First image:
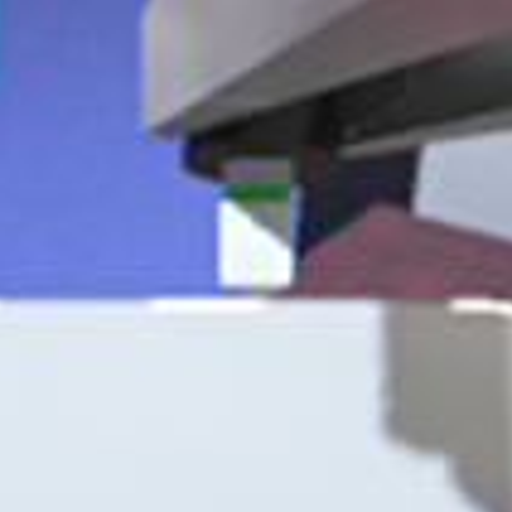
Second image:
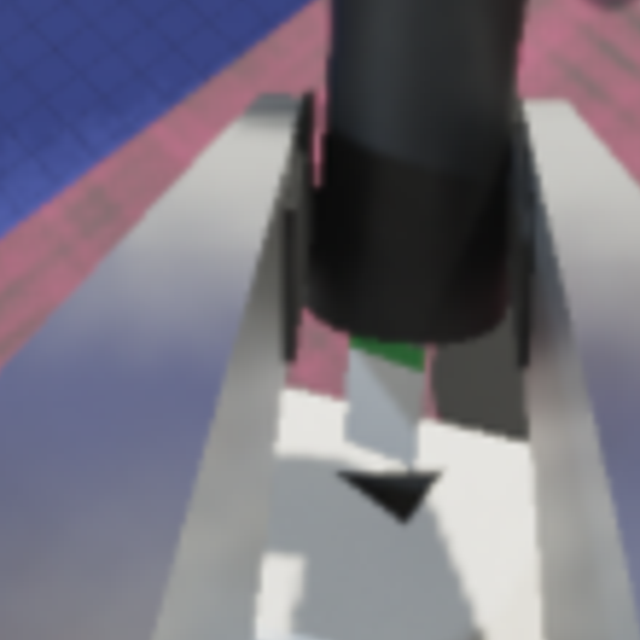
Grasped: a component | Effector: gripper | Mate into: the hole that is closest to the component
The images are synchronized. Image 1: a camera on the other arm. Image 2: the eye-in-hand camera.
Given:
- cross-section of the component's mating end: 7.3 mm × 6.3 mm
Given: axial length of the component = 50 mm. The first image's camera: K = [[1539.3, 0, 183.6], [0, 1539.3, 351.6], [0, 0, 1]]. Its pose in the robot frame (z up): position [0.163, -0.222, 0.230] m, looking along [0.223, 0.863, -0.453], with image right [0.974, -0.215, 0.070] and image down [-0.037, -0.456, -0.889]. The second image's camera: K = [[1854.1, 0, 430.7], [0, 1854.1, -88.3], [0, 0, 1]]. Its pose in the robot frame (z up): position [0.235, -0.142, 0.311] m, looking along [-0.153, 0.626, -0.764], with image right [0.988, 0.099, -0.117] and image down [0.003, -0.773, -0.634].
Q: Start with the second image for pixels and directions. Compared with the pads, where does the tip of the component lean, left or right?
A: Left
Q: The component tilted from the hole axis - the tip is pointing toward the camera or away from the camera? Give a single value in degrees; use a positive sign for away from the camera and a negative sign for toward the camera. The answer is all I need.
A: 0
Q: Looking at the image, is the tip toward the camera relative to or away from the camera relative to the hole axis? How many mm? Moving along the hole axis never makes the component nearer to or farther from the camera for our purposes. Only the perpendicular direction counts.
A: Toward, 2.9 mm
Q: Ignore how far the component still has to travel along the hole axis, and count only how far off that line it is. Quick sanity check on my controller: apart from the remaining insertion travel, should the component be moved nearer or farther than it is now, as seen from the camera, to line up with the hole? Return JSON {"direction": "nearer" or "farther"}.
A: {"direction": "farther"}
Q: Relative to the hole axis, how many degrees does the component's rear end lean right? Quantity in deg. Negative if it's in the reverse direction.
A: 2
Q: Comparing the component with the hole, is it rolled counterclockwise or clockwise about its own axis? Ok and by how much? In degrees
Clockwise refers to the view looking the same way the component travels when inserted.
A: Hard to tell from this view: somewhere between 15° counterclockwise and 45° counterclockwise. I'd look again from closer, or from another side.
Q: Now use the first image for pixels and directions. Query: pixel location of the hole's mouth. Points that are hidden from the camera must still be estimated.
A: [251, 345]
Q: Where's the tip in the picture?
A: [257, 288]
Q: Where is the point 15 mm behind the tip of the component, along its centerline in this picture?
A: [260, 154]
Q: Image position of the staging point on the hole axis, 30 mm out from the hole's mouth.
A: [249, 81]
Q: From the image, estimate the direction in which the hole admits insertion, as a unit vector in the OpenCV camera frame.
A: [0.00, 0.98, -0.18]
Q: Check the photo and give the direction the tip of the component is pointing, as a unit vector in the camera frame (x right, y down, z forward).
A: [-0.03, 0.98, -0.19]
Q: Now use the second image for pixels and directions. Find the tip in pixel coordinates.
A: [392, 446]
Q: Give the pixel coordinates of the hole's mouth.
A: [396, 487]
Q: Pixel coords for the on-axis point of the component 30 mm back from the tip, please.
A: [418, 113]
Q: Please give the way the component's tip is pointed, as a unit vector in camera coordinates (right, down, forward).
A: [-0.08, 0.97, 0.24]
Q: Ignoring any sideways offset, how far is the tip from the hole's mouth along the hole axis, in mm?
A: 5.7 mm
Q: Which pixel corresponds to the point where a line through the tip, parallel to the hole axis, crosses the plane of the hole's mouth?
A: [389, 506]
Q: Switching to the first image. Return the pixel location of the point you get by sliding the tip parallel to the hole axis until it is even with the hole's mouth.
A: [257, 340]
